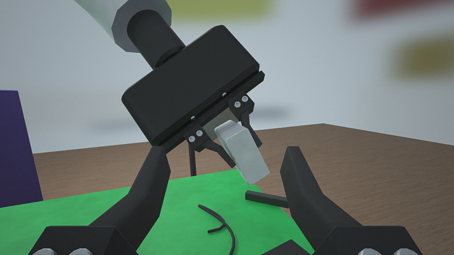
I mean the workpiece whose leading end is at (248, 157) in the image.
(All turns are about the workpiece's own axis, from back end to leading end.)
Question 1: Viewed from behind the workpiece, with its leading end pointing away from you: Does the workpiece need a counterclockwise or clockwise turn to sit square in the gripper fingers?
clockwise

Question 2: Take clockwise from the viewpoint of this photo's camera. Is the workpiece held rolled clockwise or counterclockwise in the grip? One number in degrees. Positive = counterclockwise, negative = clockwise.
-8

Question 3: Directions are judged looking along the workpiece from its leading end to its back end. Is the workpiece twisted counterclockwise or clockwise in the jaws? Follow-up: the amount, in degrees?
clockwise, 8°

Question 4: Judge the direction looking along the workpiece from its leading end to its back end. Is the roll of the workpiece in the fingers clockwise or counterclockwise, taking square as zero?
clockwise
